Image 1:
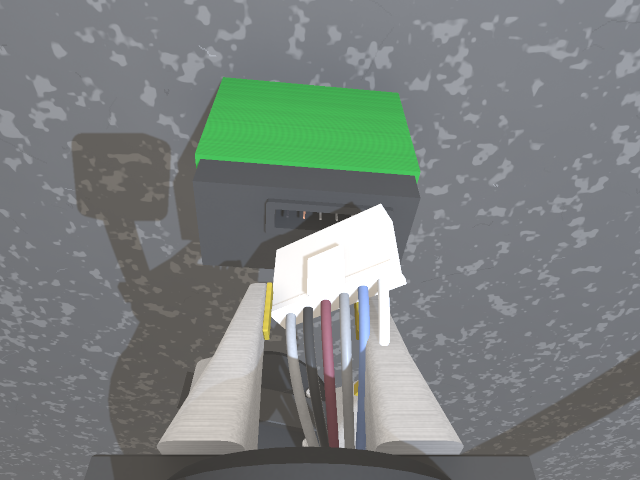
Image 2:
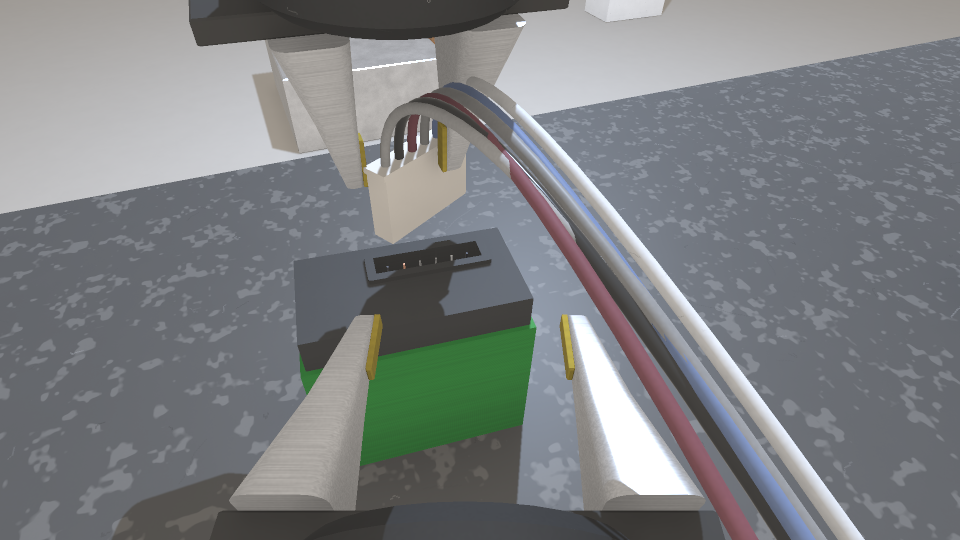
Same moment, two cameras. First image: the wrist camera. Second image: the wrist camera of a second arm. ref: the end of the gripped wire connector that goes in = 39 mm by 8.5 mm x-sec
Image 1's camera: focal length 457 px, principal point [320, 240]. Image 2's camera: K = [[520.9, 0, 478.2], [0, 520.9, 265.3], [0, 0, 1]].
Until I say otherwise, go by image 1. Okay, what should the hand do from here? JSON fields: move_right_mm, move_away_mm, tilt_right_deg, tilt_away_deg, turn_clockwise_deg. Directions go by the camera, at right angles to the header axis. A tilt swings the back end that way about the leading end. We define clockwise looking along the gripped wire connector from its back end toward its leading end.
{"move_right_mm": -1.3, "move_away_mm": 7.0, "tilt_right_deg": 0, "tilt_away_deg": 0, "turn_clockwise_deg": 36}
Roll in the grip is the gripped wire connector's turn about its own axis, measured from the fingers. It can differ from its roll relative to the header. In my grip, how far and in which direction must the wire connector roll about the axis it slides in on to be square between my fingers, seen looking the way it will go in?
30.9° clockwise
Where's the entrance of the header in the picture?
[328, 222]
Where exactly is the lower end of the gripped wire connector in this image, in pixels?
[332, 235]
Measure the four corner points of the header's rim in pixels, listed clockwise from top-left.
[274, 209], [384, 217], [379, 234], [274, 227]
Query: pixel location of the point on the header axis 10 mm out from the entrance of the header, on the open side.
[329, 241]
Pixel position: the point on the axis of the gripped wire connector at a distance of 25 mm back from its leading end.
[334, 294]
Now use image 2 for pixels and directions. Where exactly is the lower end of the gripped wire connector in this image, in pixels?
[422, 213]
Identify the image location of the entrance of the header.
[427, 256]
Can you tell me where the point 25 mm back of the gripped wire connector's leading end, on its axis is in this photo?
[418, 151]
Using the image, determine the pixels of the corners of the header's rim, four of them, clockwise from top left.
[372, 258], [475, 240], [481, 255], [376, 273]
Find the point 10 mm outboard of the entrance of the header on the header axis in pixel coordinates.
[426, 235]
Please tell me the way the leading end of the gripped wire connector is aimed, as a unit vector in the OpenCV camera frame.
[-0.02, 0.74, 0.67]
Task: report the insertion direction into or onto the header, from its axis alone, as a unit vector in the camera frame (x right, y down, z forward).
[-0.02, 0.74, 0.67]
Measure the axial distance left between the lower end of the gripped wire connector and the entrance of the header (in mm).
14.7 mm
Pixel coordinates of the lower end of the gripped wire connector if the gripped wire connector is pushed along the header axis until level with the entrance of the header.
[424, 244]
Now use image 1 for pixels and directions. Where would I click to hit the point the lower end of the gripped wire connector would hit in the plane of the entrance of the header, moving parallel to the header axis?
[331, 207]
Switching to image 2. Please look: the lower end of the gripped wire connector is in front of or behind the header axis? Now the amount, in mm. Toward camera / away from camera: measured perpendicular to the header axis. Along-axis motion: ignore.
behind, 7.1 mm
